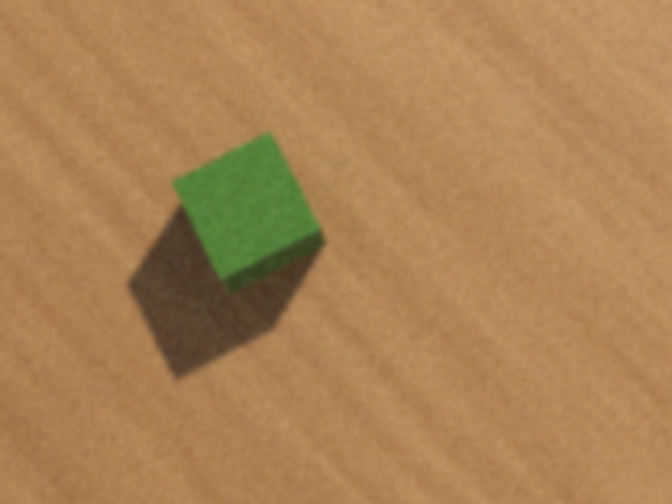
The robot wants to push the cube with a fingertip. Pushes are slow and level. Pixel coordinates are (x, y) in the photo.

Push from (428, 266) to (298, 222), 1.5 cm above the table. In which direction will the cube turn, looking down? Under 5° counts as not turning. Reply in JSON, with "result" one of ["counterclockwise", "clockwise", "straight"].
{"result": "straight"}
